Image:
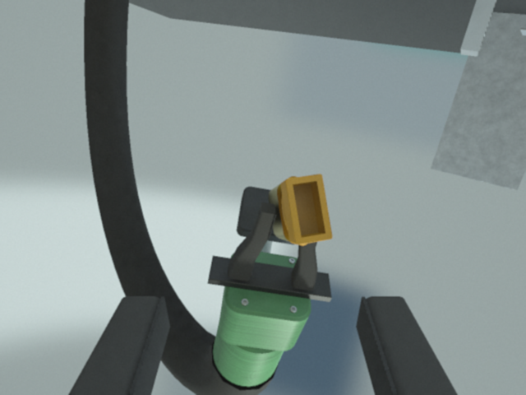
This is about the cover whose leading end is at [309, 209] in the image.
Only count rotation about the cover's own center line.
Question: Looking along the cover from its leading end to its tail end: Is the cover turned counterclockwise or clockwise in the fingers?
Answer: counterclockwise
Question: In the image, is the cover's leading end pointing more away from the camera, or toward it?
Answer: toward
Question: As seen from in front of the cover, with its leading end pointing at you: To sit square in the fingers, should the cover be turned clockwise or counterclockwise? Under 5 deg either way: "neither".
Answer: clockwise
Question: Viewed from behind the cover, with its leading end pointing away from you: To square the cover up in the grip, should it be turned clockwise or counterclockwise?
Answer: counterclockwise
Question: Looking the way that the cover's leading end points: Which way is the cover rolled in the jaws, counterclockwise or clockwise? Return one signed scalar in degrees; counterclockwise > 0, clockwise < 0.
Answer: -18.5
